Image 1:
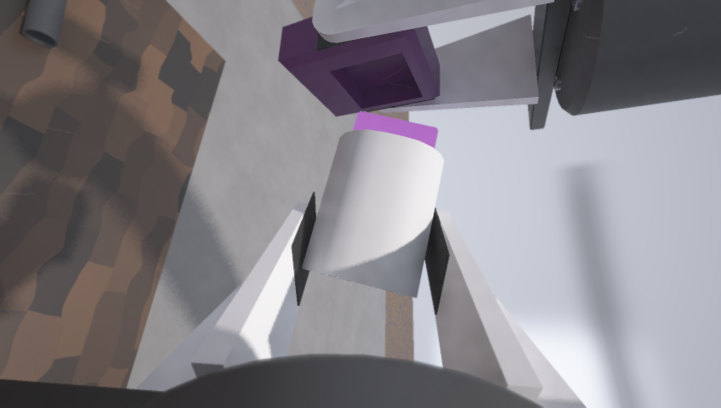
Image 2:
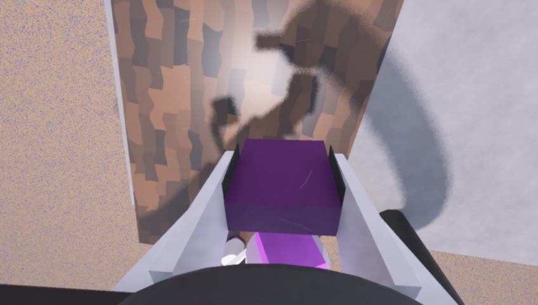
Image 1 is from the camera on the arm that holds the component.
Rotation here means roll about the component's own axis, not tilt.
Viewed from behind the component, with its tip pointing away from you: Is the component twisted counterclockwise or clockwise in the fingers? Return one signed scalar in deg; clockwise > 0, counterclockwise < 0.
1
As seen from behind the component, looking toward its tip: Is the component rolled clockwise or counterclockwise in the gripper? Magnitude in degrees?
1 degree clockwise
